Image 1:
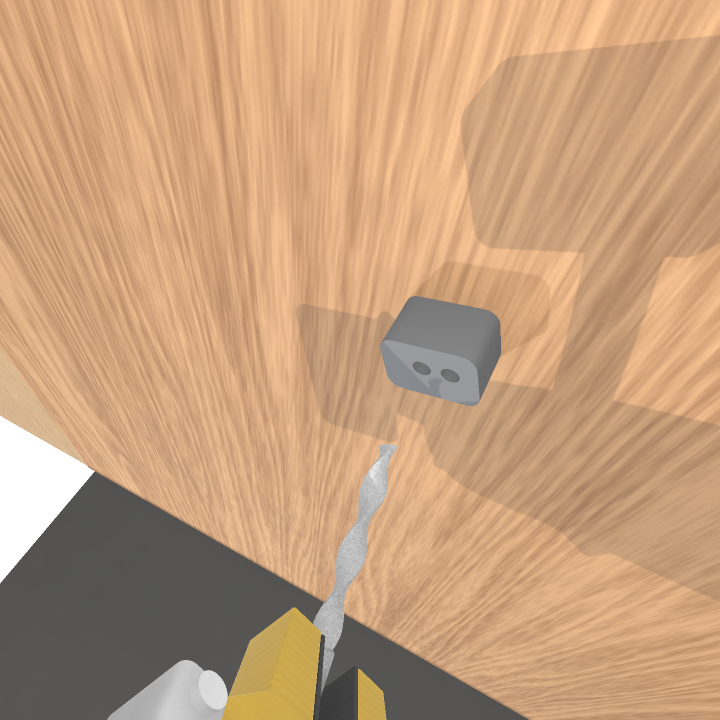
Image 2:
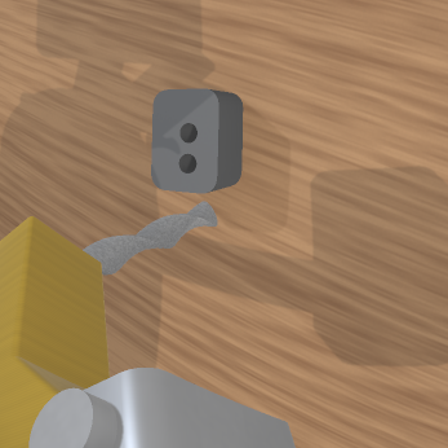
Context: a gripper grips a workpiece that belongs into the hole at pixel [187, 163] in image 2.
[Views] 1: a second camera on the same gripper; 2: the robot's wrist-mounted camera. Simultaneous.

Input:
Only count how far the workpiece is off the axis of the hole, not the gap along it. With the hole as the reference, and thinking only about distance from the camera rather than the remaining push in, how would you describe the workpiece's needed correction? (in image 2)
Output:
Further from the camera

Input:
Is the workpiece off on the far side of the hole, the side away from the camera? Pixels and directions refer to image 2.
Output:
No

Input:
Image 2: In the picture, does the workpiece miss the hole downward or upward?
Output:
It misses downward in the picture.

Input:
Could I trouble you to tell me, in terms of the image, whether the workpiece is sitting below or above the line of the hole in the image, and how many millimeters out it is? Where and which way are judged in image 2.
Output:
Below, 12.2 mm

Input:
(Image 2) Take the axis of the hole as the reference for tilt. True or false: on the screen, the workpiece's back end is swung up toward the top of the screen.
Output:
False

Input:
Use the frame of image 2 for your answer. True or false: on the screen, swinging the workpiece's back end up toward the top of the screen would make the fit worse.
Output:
False

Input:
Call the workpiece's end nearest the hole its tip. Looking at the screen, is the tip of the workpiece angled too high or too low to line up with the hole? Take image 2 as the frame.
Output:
Too high

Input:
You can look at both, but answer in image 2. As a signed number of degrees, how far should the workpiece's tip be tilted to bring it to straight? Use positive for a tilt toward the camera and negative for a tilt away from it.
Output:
-9°

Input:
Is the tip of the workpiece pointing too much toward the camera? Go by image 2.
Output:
Yes

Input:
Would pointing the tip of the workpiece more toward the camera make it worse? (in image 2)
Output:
Yes
